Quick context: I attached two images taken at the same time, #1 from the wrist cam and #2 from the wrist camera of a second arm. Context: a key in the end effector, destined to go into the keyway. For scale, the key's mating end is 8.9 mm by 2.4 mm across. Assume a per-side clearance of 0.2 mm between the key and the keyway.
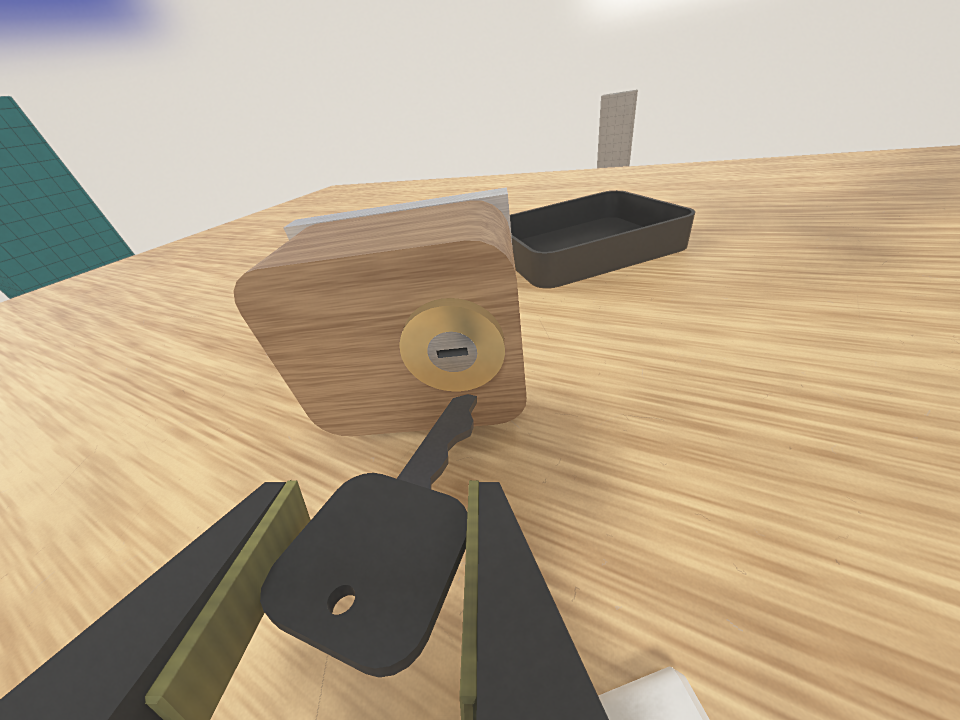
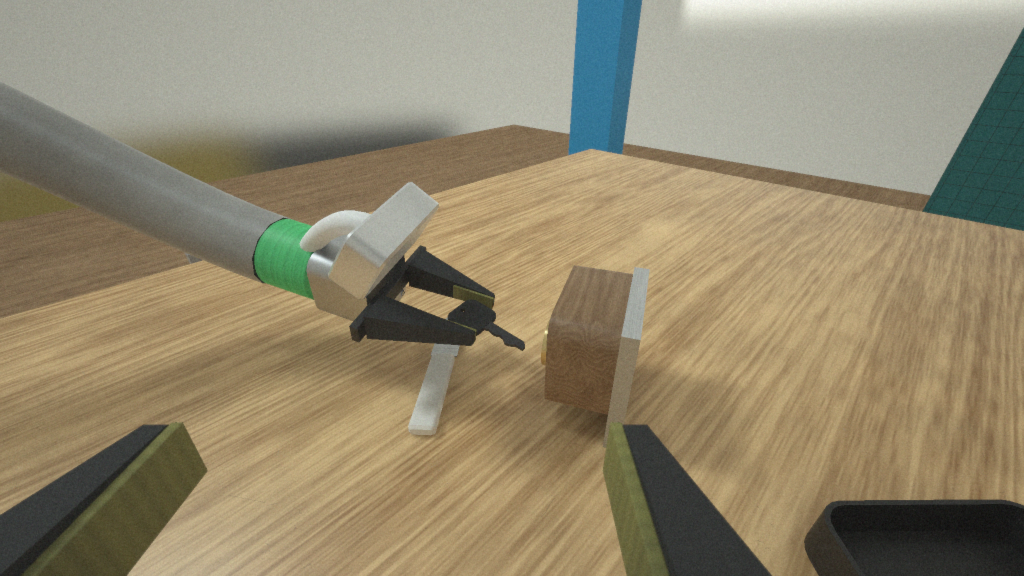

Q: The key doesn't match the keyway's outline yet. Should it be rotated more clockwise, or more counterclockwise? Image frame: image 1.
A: It should be rotated more counterclockwise.
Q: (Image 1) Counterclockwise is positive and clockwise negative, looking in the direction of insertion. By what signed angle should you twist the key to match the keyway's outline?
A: +6.5°
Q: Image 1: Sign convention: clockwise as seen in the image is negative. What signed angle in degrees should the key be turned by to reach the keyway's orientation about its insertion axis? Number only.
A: 6.5
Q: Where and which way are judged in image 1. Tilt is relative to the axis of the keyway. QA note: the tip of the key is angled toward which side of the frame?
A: Right
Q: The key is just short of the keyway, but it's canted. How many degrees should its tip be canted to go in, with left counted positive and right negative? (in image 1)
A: +19.4°
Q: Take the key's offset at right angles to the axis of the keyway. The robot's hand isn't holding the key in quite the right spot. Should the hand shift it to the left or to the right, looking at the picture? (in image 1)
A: It should shift it to the left.
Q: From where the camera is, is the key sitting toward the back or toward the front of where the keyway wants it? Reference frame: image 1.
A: back
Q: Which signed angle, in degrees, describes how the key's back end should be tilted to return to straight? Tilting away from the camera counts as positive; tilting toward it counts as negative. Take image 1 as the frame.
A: +3.4°
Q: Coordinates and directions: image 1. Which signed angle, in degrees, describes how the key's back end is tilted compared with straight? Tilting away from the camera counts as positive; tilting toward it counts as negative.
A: -3.4°
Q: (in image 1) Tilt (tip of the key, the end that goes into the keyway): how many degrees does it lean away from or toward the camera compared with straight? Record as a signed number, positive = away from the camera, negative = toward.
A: 3.4°
